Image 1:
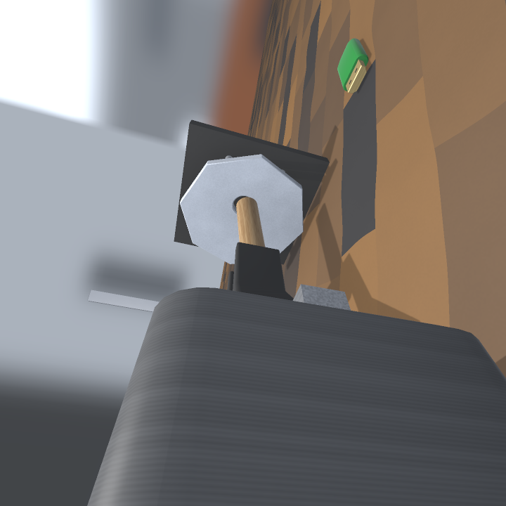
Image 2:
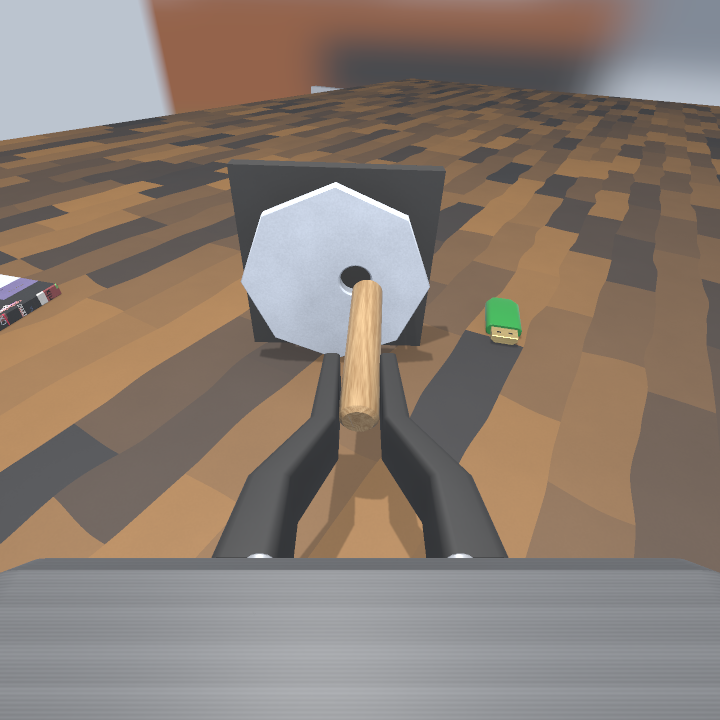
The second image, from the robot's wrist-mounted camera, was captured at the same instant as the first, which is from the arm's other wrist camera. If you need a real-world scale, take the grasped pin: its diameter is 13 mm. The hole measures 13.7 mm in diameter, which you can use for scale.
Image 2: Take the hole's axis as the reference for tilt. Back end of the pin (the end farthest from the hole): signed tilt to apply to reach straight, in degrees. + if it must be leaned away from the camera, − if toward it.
-6°
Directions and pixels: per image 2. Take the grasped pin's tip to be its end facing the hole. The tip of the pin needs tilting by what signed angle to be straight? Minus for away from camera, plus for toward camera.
-6°
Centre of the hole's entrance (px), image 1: (243, 206)
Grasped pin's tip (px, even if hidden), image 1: (246, 204)
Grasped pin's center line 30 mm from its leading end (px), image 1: (251, 236)
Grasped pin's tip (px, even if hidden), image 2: (367, 290)
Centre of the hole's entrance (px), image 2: (355, 281)
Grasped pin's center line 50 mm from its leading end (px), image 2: (361, 376)
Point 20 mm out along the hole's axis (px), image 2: (354, 304)
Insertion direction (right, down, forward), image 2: [0.00, -0.63, 0.78]
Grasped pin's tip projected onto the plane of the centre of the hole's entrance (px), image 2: (367, 282)
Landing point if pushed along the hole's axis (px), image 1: (246, 199)
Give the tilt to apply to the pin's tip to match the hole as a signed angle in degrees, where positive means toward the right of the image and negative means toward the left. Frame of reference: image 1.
+6°
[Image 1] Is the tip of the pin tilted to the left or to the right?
The tip is tilted to the left.
